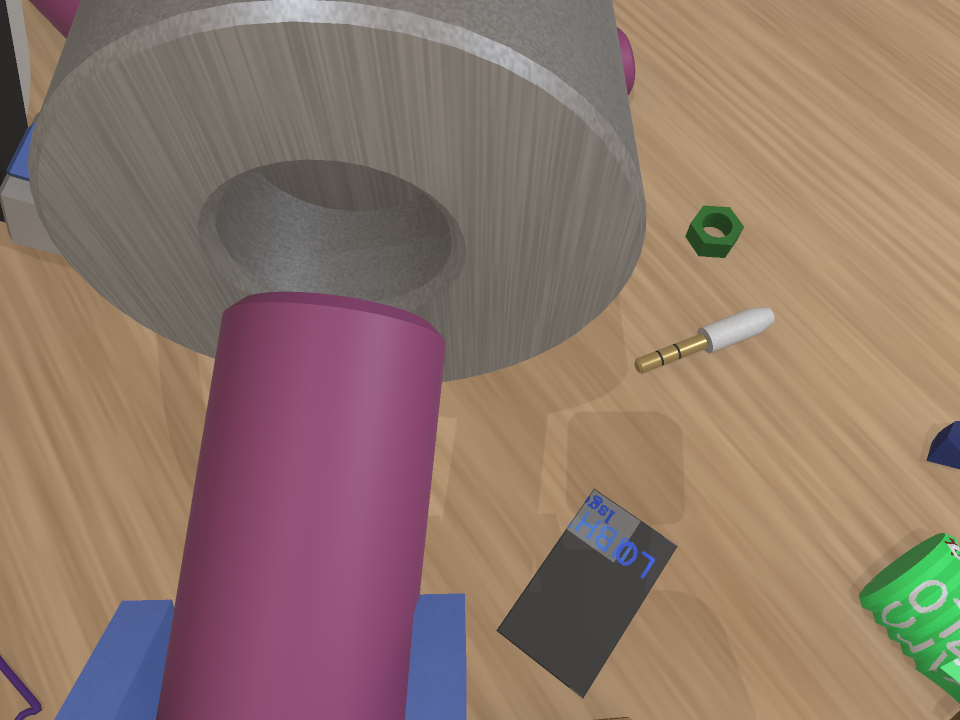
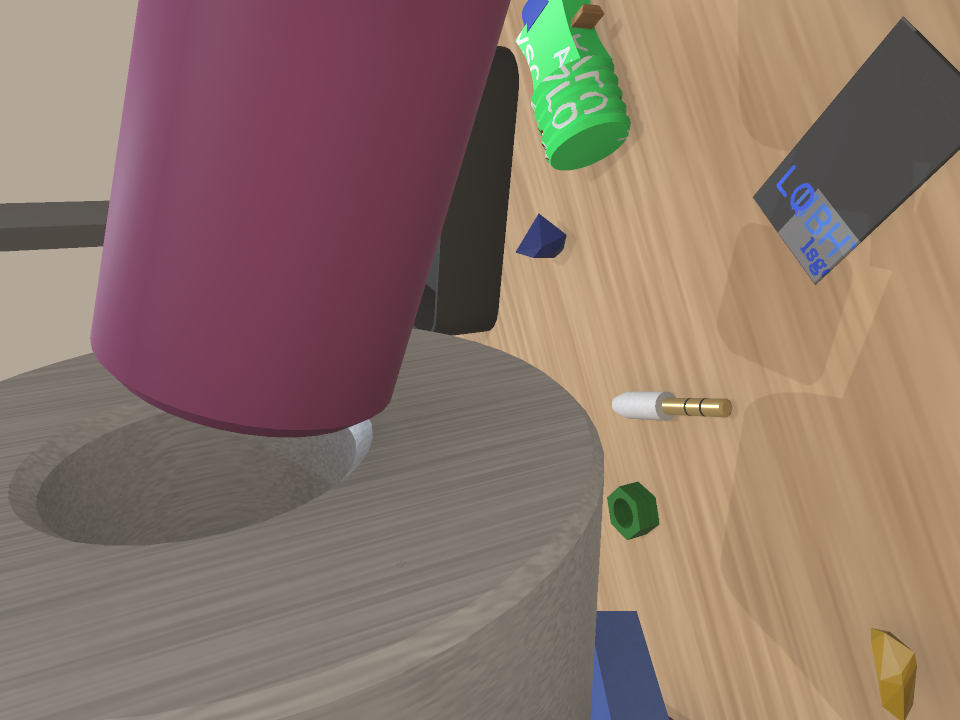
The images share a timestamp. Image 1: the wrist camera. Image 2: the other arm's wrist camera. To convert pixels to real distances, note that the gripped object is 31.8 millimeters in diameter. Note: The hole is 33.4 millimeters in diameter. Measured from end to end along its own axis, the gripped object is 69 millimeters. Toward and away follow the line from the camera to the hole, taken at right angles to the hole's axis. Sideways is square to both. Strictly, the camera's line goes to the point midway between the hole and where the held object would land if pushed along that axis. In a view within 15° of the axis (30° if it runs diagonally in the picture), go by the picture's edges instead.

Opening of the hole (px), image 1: [335, 252]
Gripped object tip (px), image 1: [339, 319]
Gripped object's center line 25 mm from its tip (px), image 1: [316, 492]
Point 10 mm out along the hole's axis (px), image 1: [330, 312]
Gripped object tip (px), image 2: [249, 373]
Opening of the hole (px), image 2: [204, 445]
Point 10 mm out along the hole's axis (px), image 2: [190, 362]
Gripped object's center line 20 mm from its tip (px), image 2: [288, 198]
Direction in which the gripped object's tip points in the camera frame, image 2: [-0.30, 0.90, 0.32]
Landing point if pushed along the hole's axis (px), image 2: [257, 434]
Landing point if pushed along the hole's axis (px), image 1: [342, 275]
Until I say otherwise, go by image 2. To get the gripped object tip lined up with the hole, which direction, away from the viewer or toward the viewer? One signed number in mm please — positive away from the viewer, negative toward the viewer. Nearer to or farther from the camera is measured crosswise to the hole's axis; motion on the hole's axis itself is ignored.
0
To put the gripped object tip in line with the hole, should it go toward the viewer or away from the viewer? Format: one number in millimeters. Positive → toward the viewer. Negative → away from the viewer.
0
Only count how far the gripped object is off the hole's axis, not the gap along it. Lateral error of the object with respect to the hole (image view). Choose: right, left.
Right
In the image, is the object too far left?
No
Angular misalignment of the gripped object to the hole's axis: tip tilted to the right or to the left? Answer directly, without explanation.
Left
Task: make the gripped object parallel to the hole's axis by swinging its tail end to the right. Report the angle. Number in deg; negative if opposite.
-17.6
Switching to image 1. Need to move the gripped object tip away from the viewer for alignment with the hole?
No
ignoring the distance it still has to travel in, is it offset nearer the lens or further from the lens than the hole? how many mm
further from the lens, 6 mm
